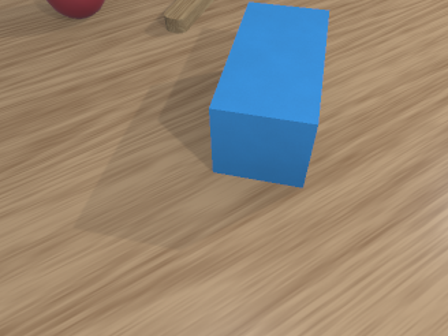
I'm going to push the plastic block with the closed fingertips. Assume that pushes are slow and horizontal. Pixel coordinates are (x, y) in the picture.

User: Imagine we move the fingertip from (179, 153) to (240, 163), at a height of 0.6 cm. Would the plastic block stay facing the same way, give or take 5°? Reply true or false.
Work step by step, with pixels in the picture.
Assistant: In the picture, it goes mostly right.
The center of mass is at (273, 87). Projected to the push's height, it's at (271, 109).
The push's line passes below the center of mass.
Pushing right, below the center of mass, turns it counterclockwise.
Answer: false
